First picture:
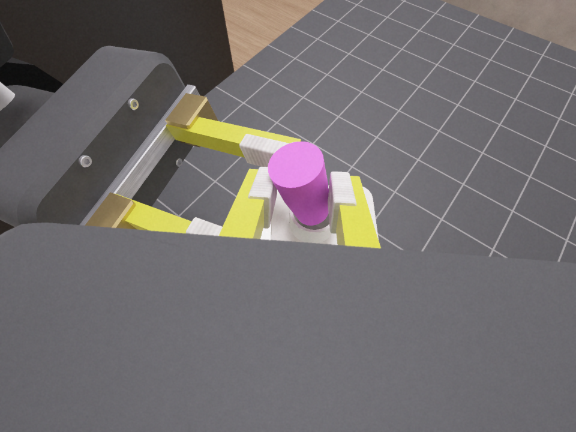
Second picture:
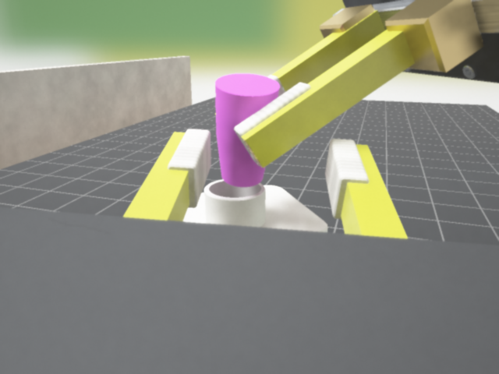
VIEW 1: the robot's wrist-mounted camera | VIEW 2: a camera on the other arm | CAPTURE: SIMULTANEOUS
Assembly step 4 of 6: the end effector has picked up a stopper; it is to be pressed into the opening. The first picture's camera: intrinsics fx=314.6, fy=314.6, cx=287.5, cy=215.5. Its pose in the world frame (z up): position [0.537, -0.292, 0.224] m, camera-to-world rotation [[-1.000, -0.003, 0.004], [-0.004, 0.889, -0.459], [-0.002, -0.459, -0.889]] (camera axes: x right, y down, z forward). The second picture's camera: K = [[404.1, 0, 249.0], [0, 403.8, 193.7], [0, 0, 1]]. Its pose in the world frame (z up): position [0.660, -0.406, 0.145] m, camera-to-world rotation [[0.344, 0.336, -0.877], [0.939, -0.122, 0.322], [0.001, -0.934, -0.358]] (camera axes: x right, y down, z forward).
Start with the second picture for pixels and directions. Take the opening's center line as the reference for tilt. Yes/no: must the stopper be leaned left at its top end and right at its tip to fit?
yes

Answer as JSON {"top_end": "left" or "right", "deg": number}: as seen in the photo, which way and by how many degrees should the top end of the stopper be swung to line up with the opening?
{"top_end": "left", "deg": 3}

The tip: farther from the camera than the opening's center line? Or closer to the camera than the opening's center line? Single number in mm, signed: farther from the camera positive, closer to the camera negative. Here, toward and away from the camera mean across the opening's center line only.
-0.3

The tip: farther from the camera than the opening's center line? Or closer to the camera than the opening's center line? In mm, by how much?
Closer, 0.3 mm

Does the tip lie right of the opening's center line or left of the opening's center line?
Right

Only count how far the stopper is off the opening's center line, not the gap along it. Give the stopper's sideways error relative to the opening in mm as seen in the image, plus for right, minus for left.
+2.7 mm

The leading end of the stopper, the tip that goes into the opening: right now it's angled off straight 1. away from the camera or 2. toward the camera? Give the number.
1
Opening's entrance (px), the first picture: (313, 210)
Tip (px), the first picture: (312, 210)
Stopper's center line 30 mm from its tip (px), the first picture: (298, 171)
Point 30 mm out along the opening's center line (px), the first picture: (319, 174)
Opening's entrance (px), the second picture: (235, 188)
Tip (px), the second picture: (242, 175)
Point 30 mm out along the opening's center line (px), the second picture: (234, 107)
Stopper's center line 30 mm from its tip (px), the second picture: (246, 98)
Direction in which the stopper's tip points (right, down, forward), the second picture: [-0.06, 0.82, 0.57]
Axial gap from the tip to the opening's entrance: 4.9 mm
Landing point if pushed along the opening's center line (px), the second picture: (242, 188)
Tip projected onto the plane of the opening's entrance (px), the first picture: (311, 215)
